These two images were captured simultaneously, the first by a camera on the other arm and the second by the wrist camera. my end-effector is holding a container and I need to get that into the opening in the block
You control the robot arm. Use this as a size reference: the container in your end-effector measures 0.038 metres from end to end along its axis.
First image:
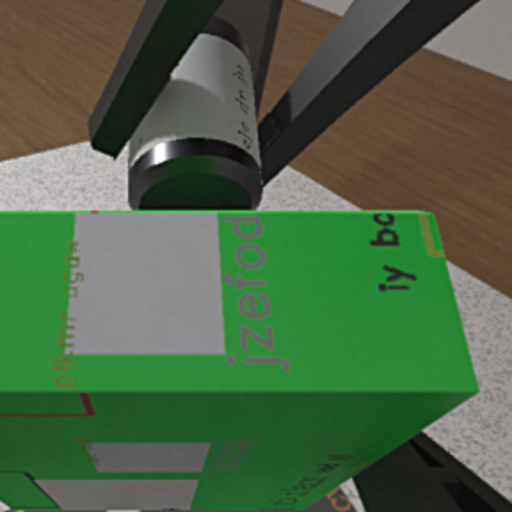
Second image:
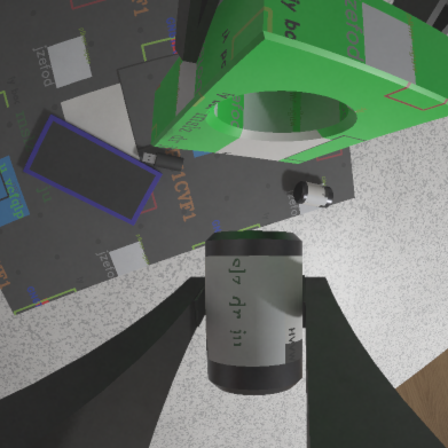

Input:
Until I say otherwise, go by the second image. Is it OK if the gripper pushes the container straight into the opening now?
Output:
Not yet. Shift the container 6.4 mm right and 4.6 mm towards the camera. Then slide it straight in.
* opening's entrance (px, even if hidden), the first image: [179, 338]
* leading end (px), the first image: [195, 207]
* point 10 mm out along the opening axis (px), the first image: [178, 277]
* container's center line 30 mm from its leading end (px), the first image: [190, 82]
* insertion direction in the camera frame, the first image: [0.00, 0.88, -0.48]
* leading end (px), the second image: [253, 233]
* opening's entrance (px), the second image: [281, 120]
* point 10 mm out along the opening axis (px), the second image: [280, 159]
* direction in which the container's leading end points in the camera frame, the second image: [0.00, -1.00, -0.03]
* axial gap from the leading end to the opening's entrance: 27.5 mm
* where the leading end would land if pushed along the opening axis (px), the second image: [255, 126]
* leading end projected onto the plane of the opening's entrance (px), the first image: [200, 356]
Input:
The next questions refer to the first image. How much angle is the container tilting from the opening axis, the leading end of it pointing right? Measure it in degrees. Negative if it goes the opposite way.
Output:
0
